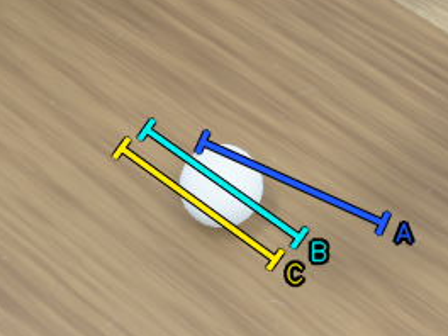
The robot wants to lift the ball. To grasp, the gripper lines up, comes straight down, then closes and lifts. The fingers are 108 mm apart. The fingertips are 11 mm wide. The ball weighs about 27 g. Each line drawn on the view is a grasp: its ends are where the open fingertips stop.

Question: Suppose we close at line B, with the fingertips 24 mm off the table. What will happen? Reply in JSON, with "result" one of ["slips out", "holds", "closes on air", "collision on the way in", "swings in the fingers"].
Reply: {"result": "holds"}
